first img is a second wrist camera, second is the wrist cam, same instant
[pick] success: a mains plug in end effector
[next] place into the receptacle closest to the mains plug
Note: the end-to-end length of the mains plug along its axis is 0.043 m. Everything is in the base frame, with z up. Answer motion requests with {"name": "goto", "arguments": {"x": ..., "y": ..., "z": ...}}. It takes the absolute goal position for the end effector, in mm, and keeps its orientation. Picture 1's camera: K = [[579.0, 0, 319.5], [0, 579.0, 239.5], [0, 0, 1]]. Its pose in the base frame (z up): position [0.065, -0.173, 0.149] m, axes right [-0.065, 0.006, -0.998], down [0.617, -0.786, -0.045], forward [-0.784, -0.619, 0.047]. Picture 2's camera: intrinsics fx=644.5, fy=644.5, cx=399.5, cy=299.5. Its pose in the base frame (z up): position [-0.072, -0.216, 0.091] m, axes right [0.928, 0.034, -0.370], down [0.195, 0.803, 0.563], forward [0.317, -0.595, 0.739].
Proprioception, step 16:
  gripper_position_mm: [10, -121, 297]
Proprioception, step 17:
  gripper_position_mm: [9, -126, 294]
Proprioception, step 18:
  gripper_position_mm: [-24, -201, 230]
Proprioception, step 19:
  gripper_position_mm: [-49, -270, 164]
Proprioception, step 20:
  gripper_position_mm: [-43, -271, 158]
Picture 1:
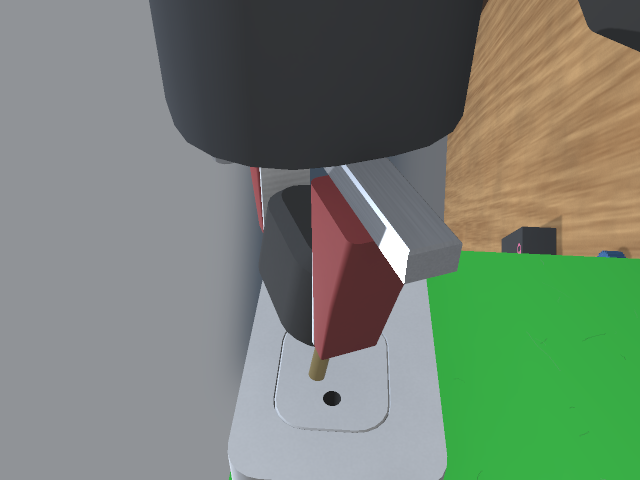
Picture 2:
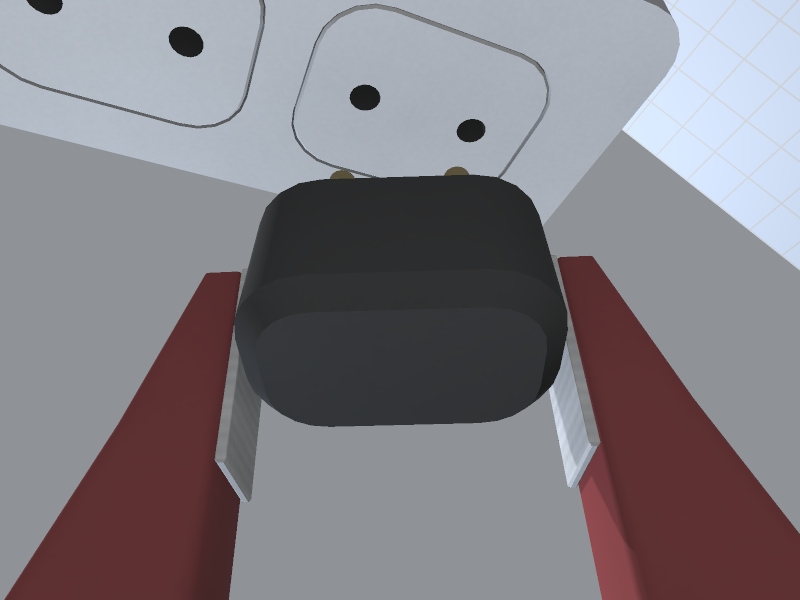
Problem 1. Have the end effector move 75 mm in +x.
{"name": "goto", "arguments": {"x": 32, "y": -271, "z": 158}}

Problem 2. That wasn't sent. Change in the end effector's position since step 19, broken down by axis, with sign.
[6, -1, -6]
